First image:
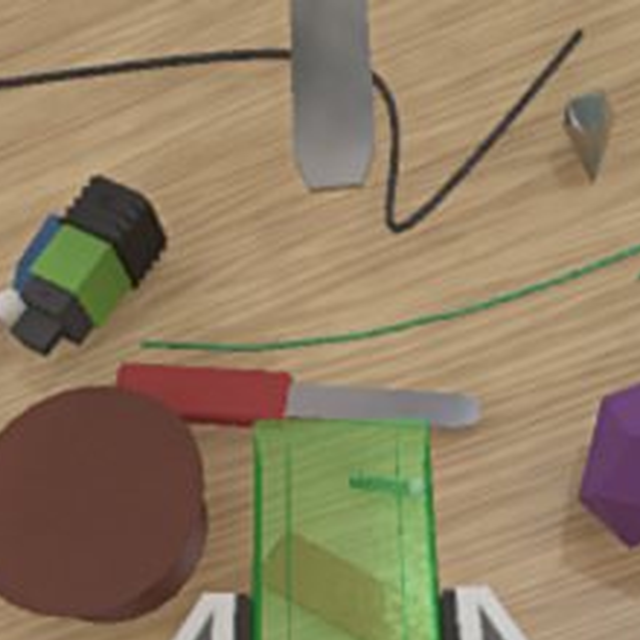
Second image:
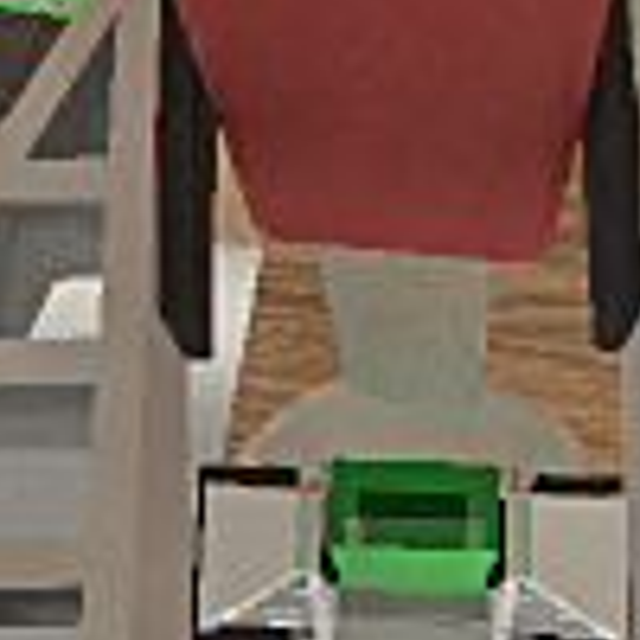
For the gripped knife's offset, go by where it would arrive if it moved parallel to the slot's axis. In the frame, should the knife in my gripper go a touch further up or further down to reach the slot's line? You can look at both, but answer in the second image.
down

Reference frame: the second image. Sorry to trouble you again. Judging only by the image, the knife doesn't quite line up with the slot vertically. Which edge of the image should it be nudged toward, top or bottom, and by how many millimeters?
Bottom, 4.4 mm

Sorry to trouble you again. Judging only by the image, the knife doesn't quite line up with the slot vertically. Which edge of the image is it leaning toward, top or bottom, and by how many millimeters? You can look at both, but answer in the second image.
Top, 4.4 mm

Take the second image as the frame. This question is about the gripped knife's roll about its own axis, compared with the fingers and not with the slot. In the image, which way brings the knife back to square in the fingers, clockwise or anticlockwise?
anticlockwise
